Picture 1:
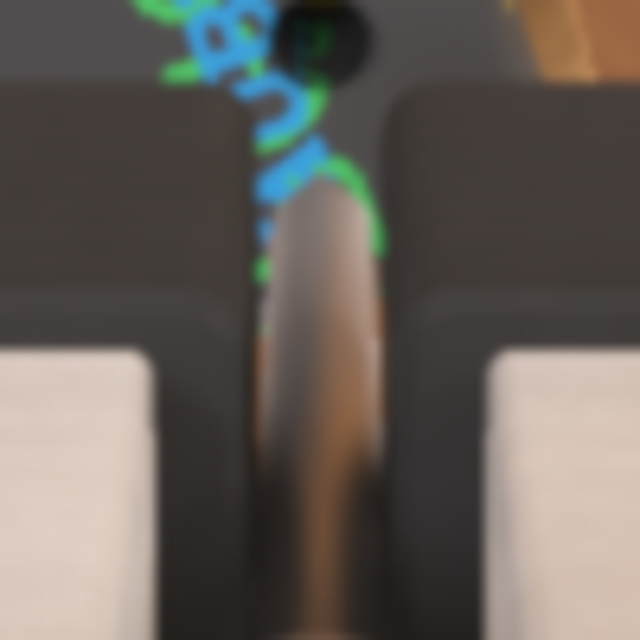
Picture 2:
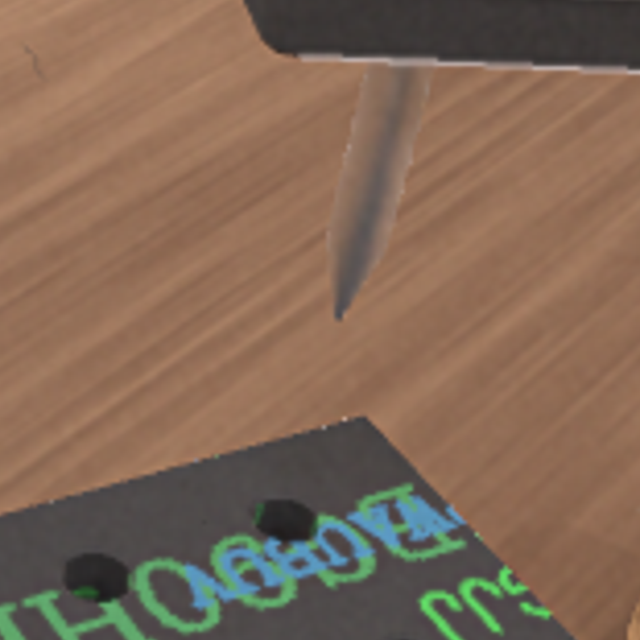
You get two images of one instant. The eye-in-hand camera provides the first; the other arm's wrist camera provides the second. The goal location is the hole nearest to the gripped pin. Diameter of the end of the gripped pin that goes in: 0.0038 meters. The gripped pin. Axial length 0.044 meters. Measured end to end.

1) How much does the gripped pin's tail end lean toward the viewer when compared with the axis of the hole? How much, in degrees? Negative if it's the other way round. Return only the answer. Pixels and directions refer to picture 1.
0.0
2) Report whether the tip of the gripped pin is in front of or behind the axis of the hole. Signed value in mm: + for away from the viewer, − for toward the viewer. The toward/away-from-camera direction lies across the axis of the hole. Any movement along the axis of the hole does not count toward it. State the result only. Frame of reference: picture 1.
0.0
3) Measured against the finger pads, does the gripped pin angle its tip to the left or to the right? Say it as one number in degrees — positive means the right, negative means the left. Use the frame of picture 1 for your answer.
0.1
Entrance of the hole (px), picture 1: [320, 44]
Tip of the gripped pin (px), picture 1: [321, 178]
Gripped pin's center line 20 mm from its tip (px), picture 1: [320, 395]
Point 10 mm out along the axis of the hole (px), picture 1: [320, 120]
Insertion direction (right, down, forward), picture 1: [0.00, -0.17, 0.98]
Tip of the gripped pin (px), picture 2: [337, 317]
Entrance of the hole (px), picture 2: [287, 517]
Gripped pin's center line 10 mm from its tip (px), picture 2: [372, 180]
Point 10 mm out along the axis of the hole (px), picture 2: [315, 402]
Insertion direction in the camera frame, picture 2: [-0.17, 0.70, 0.70]
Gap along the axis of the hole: 16.8 mm
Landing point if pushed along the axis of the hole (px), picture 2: [287, 516]
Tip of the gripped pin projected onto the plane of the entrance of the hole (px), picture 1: [321, 45]
